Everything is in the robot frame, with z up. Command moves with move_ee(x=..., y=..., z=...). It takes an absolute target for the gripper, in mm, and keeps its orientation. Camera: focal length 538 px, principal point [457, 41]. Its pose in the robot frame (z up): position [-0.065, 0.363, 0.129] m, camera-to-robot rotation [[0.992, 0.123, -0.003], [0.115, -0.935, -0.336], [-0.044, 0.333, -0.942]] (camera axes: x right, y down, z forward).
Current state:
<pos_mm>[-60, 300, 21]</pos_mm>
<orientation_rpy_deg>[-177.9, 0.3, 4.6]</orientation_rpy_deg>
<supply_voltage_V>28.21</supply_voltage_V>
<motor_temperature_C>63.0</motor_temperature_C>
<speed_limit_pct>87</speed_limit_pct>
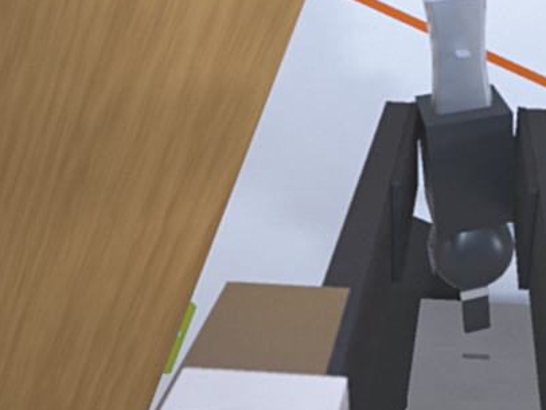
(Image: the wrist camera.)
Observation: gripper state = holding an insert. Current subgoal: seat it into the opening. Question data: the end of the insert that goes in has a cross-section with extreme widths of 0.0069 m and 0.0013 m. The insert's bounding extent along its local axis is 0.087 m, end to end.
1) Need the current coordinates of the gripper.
[-60, 300, 21]
